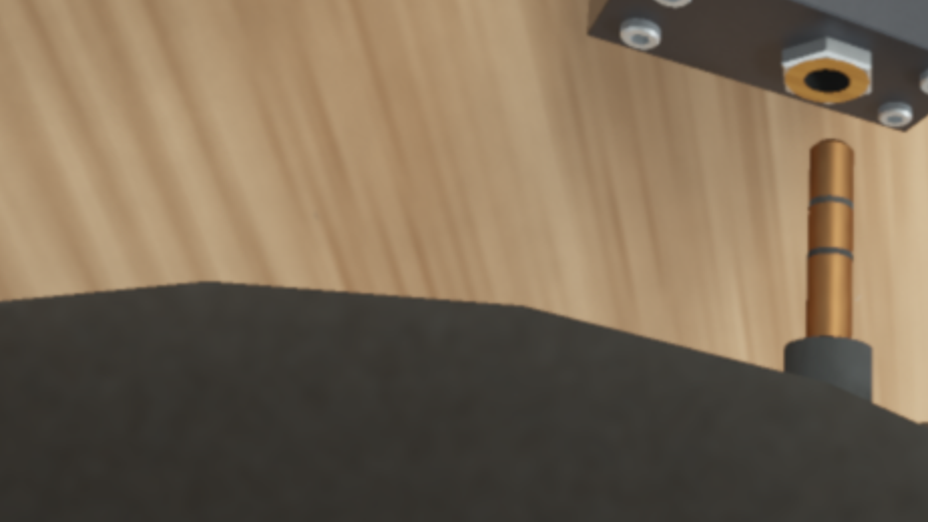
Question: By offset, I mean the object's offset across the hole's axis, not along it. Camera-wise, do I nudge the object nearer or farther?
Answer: nearer
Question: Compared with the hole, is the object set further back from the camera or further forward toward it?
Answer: Further back
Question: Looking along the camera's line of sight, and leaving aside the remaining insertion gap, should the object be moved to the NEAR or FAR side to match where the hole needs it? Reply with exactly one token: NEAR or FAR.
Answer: NEAR
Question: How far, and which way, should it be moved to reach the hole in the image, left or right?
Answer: 0.8 mm left
